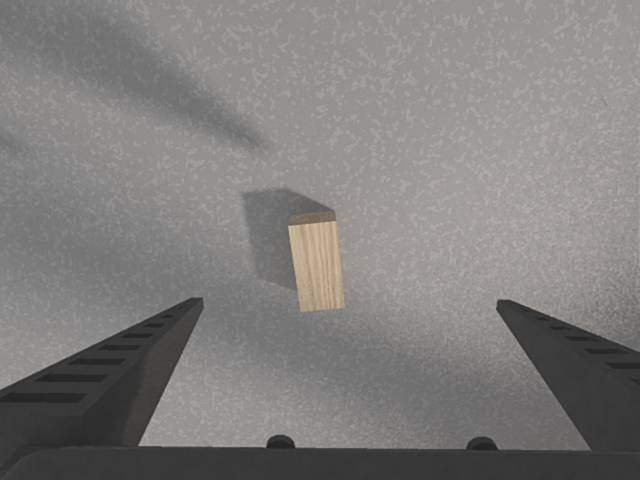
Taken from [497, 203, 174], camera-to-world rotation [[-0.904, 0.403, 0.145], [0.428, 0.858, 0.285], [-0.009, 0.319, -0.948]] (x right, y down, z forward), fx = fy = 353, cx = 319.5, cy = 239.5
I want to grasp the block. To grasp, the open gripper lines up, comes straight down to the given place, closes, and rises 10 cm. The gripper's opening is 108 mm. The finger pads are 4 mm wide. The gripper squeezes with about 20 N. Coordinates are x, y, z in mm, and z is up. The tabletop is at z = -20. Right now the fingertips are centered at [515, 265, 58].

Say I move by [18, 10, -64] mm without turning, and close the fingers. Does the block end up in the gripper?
Yes

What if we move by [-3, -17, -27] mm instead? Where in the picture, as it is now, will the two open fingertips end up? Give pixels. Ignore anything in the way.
[209, 237] and [462, 238]

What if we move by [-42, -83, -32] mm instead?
[211, 38] and [503, 38]

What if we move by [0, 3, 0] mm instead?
[207, 308] and [498, 310]
